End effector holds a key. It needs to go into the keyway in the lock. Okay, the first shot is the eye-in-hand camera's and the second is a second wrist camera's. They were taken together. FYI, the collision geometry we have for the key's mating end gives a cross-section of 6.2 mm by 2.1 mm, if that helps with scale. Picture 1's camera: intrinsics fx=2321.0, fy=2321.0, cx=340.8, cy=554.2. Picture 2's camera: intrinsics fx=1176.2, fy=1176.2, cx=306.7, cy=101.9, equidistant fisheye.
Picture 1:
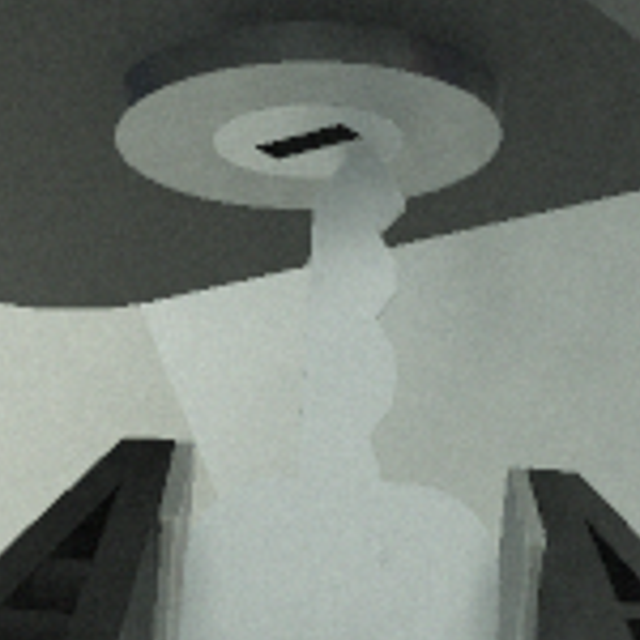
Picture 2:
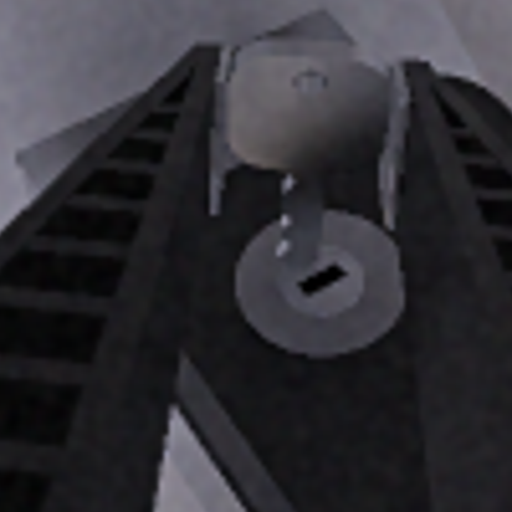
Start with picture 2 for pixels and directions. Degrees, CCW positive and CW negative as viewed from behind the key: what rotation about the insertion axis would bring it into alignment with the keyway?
36°
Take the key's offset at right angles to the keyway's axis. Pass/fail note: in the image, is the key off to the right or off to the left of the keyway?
Off to the left
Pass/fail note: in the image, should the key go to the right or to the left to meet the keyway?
To the right
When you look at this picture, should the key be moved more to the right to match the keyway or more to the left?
right
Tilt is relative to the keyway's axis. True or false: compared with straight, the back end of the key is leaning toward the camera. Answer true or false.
false
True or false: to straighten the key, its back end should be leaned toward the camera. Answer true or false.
true
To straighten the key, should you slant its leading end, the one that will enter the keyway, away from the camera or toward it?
away
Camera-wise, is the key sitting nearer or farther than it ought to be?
farther
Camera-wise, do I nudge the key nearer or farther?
nearer
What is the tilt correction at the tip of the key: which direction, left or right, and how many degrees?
Right, 4°
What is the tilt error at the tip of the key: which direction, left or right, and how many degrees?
Left, 4°
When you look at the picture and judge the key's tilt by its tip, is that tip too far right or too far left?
The tip is too far left.
